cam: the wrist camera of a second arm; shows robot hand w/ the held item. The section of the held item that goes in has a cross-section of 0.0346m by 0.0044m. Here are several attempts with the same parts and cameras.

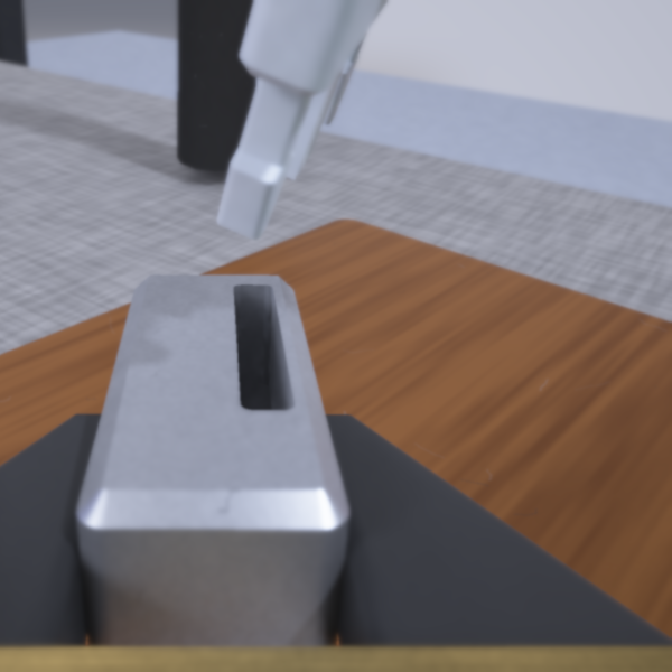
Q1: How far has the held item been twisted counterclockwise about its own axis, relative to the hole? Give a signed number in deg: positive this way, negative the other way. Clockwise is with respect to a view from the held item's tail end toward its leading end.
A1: -19

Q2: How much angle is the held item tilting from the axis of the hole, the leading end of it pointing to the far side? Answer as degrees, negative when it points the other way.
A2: 19

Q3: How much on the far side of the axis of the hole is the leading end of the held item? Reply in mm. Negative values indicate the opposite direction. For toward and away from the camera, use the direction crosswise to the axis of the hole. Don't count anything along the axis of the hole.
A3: -1.5

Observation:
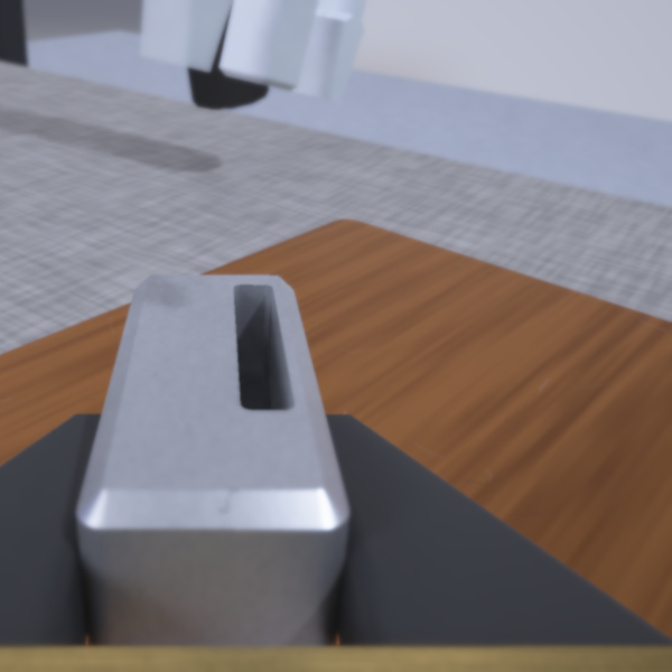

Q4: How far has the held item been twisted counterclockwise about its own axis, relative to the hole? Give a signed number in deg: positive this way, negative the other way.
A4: -30

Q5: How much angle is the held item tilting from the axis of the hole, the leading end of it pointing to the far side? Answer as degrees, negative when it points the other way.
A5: -7

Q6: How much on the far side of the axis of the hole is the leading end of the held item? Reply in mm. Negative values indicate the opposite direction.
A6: -15.8

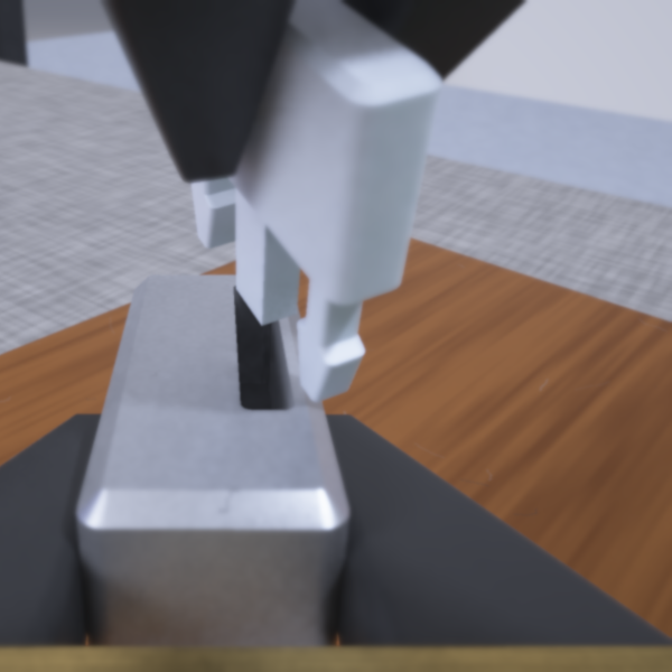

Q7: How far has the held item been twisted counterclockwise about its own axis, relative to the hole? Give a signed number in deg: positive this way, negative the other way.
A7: 24

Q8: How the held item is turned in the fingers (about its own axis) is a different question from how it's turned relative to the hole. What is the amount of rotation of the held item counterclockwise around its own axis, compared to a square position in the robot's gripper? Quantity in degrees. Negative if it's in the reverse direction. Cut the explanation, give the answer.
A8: 1

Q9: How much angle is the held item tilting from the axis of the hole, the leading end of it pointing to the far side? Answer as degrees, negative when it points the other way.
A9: 21

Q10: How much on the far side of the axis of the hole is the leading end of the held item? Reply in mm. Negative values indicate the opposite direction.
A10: -2.8
